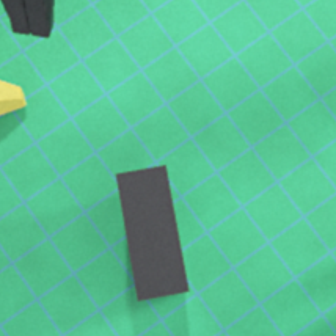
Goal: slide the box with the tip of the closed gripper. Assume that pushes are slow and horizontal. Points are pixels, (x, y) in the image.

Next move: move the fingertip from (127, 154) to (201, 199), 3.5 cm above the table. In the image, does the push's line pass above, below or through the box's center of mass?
Above it

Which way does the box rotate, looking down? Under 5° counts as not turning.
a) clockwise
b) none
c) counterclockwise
a
